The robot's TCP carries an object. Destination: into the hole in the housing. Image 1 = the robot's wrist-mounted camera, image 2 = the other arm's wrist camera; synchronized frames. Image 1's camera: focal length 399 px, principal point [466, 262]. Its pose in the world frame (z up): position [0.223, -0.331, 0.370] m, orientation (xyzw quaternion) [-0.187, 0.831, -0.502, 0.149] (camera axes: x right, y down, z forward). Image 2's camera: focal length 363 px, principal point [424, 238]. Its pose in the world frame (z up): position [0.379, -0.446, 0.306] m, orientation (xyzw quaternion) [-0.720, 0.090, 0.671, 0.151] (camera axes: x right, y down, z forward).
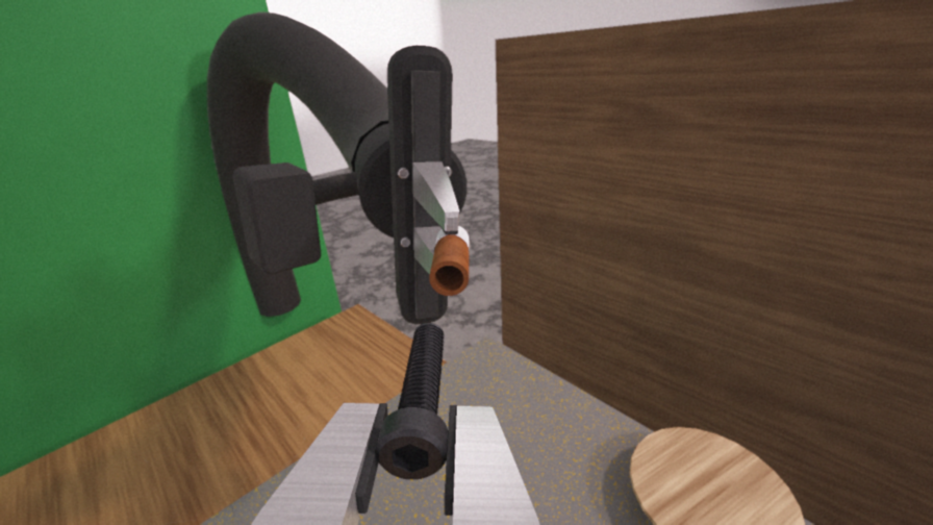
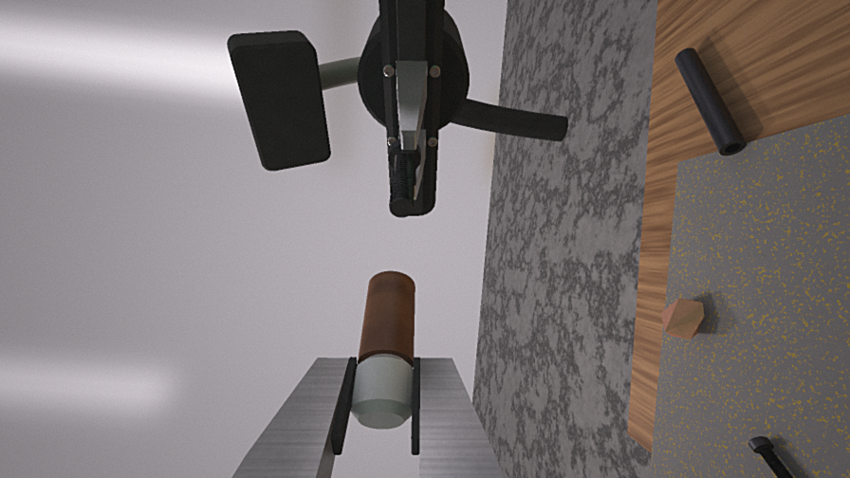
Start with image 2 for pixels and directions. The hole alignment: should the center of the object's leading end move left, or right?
Left
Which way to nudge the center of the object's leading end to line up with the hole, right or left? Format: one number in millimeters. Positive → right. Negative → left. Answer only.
-1
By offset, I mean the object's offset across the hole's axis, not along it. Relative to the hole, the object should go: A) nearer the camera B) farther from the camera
B
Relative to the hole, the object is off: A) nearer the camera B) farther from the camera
A
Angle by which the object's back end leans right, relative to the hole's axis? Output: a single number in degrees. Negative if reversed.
0
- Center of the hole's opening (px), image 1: [449, 278]
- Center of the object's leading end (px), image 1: [429, 334]
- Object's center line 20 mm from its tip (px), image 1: [420, 391]
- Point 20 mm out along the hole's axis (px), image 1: [445, 312]
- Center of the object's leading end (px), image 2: [401, 209]
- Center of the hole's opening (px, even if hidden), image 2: [392, 286]
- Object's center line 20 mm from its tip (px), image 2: [403, 174]
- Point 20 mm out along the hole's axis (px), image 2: [396, 235]
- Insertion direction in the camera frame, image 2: [0.00, 0.68, -0.73]
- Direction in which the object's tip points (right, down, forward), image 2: [0.00, 0.68, -0.73]
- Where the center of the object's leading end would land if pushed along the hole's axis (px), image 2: [396, 277]
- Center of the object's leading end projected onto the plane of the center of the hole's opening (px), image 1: [437, 281]
